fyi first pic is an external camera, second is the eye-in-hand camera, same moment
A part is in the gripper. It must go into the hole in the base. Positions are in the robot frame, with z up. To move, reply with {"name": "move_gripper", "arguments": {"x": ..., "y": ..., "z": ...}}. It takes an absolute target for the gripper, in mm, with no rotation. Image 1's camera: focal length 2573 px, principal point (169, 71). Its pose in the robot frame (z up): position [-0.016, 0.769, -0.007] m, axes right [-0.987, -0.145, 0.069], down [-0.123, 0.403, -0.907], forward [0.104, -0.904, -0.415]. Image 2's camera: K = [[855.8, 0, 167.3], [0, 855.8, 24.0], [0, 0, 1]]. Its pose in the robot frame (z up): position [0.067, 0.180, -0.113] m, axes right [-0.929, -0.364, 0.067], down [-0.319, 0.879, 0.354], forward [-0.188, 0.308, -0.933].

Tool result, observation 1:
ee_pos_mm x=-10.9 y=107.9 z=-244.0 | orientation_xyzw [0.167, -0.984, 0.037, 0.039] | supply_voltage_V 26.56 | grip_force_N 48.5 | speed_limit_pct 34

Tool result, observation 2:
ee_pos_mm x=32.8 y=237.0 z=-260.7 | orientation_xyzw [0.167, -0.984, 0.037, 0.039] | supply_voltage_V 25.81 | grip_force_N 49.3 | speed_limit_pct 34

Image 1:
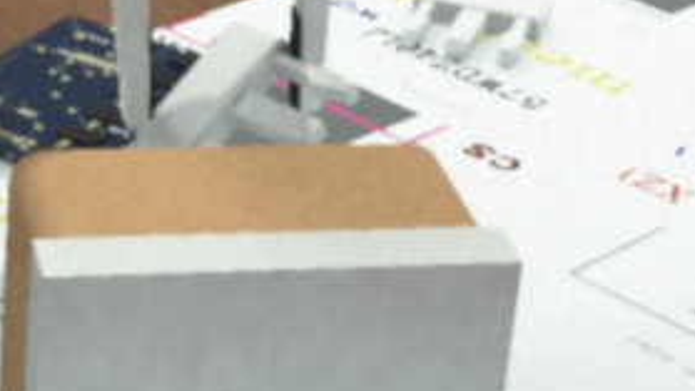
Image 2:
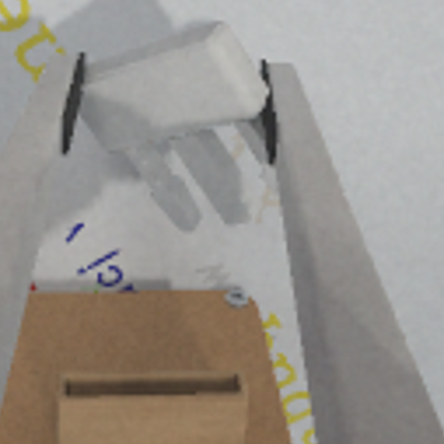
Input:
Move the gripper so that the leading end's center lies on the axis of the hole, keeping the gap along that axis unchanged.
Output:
{"name": "move_gripper", "arguments": {"x": 48.9, "y": 242.6, "z": -254.2}}
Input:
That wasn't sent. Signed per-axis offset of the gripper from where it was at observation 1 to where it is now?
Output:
x=43.7 y=129.1 z=-16.7
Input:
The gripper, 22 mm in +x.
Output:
{"name": "move_gripper", "arguments": {"x": 54.8, "y": 237.0, "z": -260.7}}
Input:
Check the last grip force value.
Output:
49.3 N
